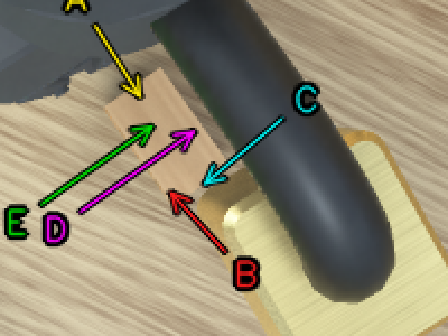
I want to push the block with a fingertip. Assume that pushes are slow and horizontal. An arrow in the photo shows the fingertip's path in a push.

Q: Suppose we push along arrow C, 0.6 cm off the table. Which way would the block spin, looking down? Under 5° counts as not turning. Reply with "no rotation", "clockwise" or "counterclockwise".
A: clockwise
